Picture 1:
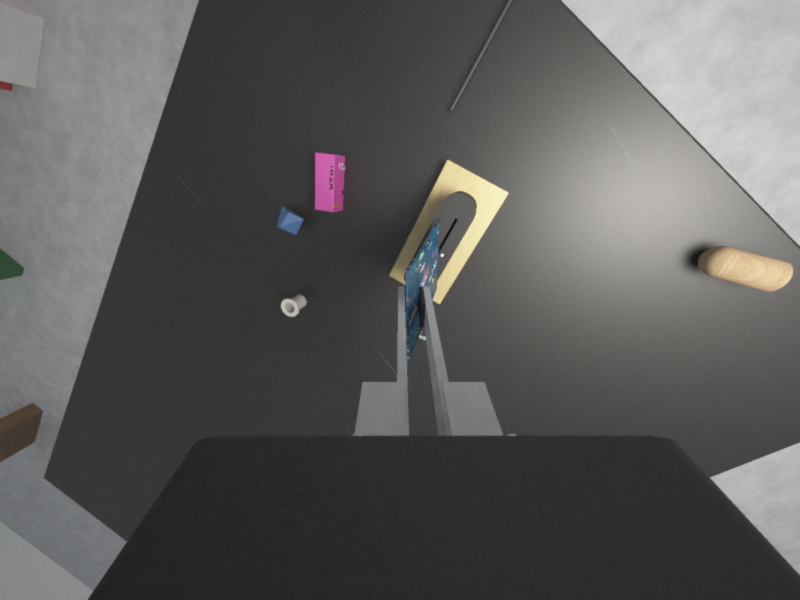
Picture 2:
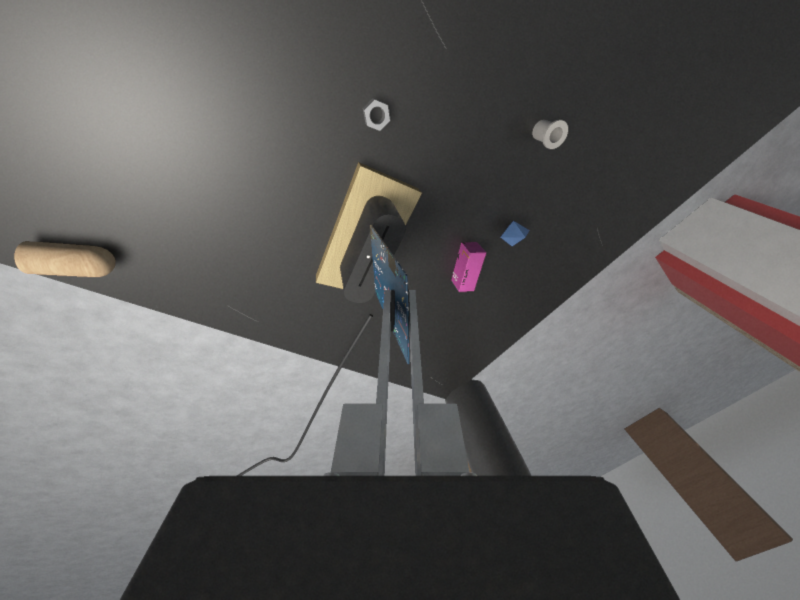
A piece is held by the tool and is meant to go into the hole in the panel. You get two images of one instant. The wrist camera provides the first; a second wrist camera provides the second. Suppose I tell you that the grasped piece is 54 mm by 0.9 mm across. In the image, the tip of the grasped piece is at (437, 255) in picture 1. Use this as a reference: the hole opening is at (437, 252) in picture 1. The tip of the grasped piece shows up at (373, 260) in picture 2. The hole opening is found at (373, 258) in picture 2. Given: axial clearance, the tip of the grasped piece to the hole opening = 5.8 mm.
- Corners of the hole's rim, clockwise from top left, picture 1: (455, 218), (458, 219), (421, 283), (419, 282)
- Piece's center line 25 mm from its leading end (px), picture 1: (430, 270)
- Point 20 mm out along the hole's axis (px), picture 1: (433, 258)
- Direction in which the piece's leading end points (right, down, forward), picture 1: [0.27, -0.50, 0.82]
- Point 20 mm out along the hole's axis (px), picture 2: (377, 272)
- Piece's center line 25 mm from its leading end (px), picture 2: (380, 274)
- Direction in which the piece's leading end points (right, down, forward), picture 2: [-0.27, -0.48, 0.84]
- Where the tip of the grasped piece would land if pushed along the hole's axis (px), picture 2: (372, 256)
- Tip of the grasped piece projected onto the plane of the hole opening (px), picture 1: (438, 254)
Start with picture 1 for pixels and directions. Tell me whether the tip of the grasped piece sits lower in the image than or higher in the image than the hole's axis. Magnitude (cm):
Lower, 0.1 cm
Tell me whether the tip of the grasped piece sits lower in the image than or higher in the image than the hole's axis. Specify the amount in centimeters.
Lower, 0.1 cm
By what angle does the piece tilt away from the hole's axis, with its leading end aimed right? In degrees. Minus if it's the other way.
2
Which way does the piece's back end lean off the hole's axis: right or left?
Left
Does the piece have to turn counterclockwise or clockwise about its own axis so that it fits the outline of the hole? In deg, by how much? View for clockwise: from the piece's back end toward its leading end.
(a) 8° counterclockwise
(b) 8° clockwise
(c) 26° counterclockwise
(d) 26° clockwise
d
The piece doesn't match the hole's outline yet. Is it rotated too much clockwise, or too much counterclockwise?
It's rotated too much counterclockwise.
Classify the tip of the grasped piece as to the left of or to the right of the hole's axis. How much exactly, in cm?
Right, 0.1 cm
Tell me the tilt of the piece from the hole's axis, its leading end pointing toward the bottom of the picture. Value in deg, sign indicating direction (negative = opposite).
-10
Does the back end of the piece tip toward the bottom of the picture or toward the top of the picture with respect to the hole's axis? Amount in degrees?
Down, 10°
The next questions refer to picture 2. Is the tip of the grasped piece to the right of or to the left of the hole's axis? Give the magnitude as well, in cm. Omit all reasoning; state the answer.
0.0 cm
